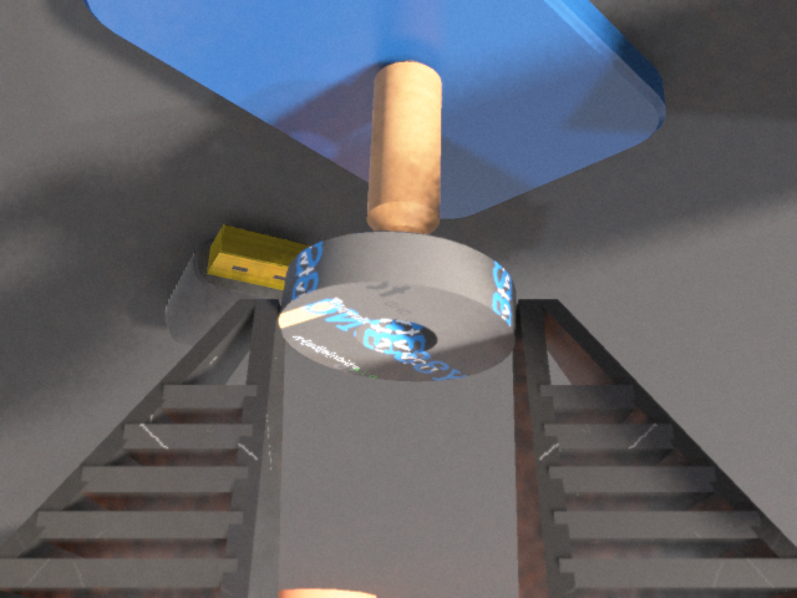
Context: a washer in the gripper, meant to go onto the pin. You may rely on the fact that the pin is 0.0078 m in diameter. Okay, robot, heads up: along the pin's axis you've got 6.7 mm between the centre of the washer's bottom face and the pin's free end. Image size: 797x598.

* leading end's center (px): [400, 289]
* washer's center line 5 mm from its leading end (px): [396, 333]
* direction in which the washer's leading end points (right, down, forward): [0.08, -0.89, 0.45]
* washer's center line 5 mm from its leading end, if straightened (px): [399, 334]
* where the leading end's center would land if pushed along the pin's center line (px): [402, 232]
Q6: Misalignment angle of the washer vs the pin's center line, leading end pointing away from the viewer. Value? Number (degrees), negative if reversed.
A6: 2
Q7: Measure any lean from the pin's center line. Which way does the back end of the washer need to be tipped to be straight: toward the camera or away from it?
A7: The back end needs to be tipped away from the camera.
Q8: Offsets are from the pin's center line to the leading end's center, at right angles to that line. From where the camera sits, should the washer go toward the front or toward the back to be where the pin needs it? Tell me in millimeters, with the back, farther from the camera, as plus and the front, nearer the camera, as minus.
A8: +0.6 mm
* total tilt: 3°
